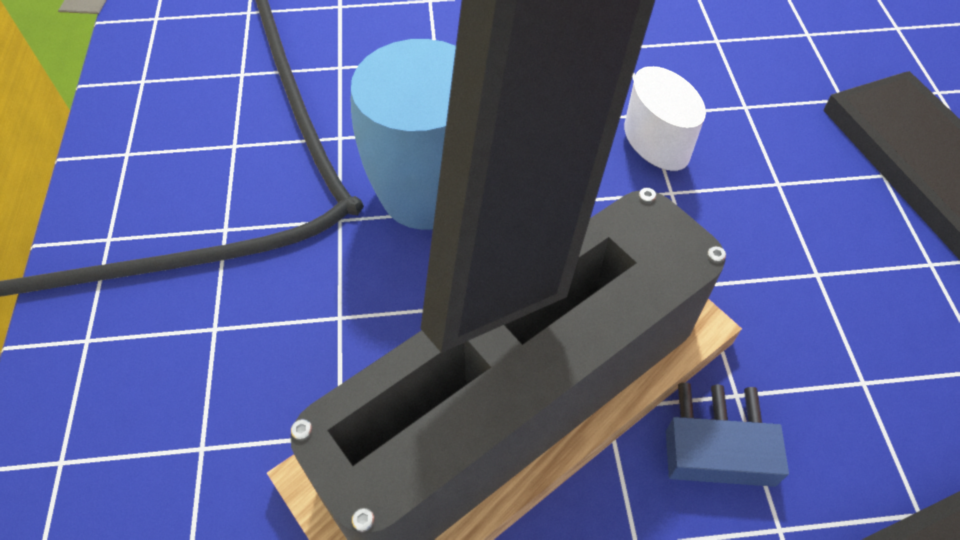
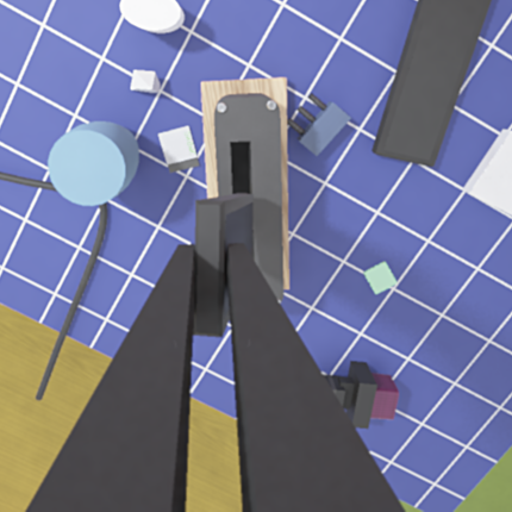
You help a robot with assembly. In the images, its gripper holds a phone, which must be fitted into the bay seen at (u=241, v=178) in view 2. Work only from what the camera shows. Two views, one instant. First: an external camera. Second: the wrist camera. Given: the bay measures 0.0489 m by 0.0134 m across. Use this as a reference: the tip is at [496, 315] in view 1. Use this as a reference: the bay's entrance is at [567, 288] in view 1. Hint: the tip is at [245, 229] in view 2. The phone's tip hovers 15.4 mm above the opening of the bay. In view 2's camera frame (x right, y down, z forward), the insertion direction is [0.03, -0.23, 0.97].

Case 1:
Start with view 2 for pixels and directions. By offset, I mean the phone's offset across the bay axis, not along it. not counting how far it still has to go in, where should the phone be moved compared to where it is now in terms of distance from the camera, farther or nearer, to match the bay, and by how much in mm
nearer, 30.0 mm
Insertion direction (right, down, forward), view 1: [0.00, 0.55, 0.83]
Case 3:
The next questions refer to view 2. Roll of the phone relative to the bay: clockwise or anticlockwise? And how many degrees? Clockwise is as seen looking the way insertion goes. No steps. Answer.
3° clockwise
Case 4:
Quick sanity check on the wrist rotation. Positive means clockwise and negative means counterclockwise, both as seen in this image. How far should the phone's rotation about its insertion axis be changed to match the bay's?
-3°
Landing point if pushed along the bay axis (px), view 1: [495, 341]
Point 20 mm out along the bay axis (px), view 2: [242, 186]
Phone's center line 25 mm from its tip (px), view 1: [510, 249]
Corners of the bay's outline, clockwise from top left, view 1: [494, 315], [608, 236], [637, 262], [522, 345]
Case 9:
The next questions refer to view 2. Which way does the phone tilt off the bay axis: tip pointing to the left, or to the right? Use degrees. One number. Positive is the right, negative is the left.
6
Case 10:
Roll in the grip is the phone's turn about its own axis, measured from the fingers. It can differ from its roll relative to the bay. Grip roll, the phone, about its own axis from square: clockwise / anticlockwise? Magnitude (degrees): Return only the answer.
2° clockwise
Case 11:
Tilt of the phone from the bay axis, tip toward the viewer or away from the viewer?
Away
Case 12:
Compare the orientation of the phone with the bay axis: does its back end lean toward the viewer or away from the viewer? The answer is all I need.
Toward
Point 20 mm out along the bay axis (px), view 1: [574, 252]
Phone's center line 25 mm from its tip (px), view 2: [241, 233]
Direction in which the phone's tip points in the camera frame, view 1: [-0.14, 0.75, 0.65]
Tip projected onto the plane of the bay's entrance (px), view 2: [244, 221]
